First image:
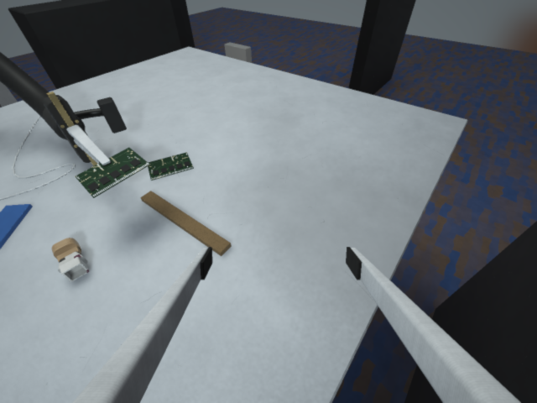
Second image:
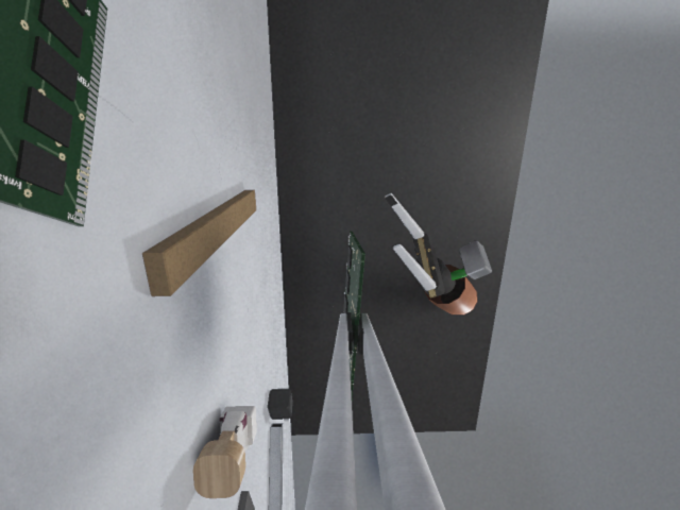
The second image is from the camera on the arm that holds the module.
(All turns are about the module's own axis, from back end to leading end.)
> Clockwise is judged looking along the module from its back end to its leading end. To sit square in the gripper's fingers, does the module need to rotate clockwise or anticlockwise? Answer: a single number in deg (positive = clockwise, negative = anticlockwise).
-4
